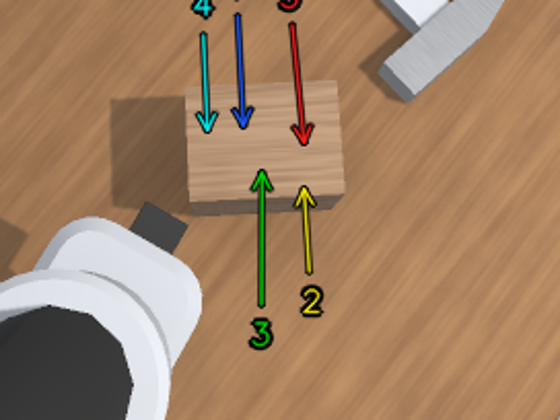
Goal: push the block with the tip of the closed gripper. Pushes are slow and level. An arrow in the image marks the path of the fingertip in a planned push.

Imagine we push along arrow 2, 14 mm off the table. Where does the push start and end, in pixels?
From (309, 272) to (304, 188)

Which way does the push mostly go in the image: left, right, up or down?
up

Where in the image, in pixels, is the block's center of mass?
(262, 152)

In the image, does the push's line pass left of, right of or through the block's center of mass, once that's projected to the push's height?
Right of it

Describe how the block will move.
It slides, and turns counterclockwise by about 40° (seen from above).
